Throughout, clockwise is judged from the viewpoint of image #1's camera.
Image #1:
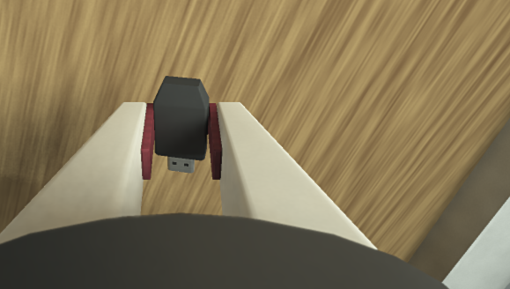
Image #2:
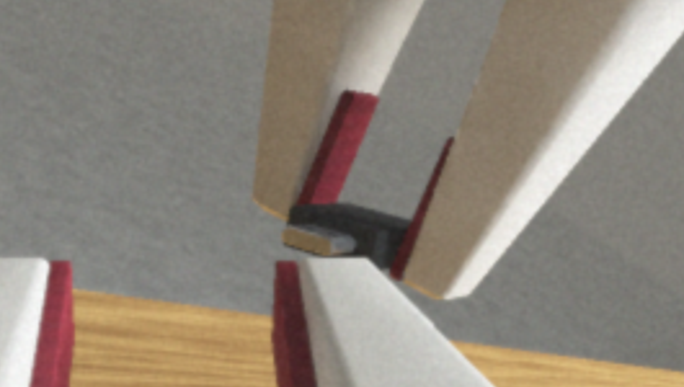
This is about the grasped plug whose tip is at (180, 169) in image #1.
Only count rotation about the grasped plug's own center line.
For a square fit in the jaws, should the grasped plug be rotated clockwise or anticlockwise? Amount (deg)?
Anticlockwise, 10°

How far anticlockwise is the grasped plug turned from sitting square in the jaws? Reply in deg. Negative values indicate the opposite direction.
-10
